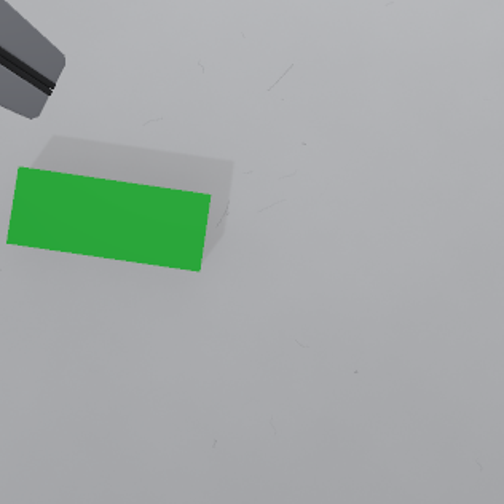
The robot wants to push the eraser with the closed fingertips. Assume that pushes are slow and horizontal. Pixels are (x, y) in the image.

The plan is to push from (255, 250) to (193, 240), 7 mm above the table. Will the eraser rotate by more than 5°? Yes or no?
No
